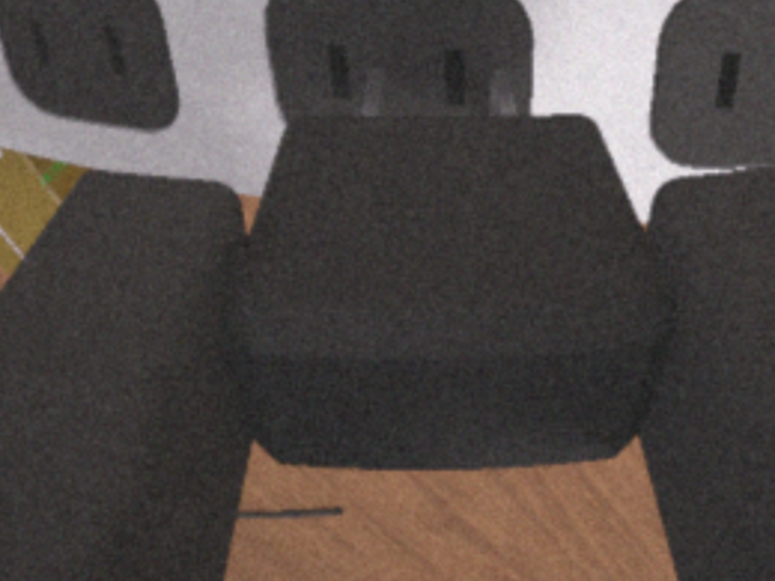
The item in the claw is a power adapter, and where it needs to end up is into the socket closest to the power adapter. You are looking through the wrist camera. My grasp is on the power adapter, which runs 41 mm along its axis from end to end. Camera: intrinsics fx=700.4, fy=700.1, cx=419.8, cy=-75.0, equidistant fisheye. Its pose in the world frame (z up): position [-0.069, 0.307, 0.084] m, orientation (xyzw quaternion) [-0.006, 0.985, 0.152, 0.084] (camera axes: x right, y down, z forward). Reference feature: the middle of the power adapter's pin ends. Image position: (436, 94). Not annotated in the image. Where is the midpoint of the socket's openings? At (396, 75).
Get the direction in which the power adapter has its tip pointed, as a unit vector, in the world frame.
[0.17, 0.05, -0.98]
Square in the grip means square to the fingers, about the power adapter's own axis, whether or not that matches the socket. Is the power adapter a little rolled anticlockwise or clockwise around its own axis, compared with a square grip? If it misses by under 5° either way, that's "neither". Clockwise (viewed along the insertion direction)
neither
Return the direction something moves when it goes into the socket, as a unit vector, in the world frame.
[0.00, 0.00, -1.00]
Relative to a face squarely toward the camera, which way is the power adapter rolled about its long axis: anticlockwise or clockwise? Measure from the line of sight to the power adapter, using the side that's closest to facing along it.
clockwise
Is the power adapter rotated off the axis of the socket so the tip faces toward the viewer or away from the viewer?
away
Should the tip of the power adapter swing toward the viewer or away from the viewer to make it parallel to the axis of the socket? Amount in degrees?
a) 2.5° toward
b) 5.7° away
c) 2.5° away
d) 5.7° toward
d
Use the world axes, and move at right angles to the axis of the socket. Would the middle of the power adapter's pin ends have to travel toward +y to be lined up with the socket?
no
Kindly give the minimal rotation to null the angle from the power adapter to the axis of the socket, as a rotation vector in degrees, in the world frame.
[-3, 10, 0]
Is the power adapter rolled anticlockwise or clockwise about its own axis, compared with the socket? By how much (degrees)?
2.2° clockwise
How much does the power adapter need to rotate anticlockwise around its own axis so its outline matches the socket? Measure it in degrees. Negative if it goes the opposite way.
2.2
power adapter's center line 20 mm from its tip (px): (442, 210)
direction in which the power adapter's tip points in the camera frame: [0.00, -0.25, 0.97]
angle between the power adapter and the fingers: 0.0°
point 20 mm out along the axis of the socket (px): (348, 190)
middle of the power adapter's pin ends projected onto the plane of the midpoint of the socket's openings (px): (438, 88)
